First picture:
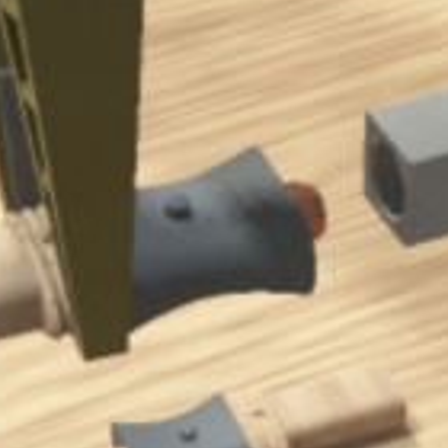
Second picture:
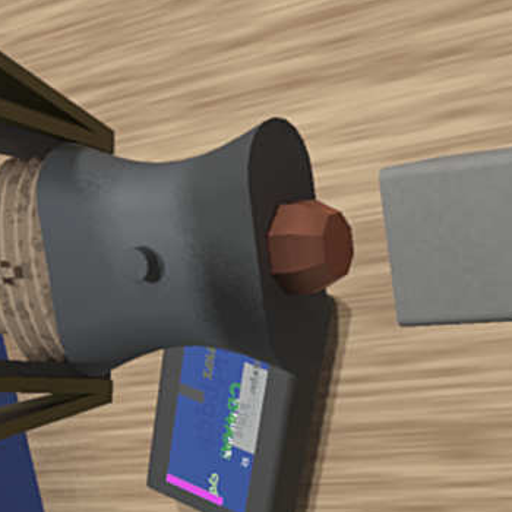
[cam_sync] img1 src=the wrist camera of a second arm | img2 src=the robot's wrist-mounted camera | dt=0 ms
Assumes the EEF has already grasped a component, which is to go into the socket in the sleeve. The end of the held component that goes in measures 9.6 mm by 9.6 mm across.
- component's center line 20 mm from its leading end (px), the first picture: (188, 240)

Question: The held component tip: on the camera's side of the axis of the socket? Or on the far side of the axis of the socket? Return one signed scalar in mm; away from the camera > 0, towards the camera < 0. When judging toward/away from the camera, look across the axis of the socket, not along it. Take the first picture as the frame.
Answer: 1
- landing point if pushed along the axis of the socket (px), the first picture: (385, 191)
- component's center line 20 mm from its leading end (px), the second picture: (182, 254)
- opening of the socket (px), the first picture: (386, 180)
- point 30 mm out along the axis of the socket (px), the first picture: (195, 235)
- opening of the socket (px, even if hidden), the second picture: (423, 238)
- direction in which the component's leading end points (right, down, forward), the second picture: [0.87, 0.00, -0.49]

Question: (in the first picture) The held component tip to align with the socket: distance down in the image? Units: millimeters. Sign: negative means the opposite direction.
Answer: -2
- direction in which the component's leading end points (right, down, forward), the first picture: [0.94, -0.25, 0.22]
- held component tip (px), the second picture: (338, 245)

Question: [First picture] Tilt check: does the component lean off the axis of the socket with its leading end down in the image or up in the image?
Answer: down
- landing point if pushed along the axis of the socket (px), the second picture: (431, 236)
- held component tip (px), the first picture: (317, 211)
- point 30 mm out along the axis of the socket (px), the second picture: (183, 261)
